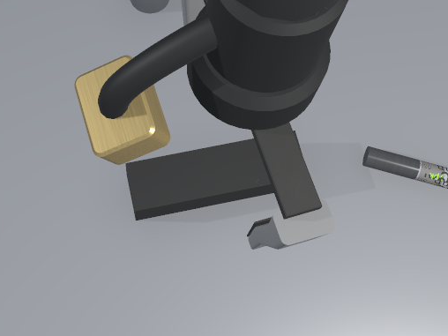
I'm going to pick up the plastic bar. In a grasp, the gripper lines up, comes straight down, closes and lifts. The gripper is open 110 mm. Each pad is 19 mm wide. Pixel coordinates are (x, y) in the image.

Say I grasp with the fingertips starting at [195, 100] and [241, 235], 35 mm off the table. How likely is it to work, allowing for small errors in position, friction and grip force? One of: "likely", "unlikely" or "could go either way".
unlikely
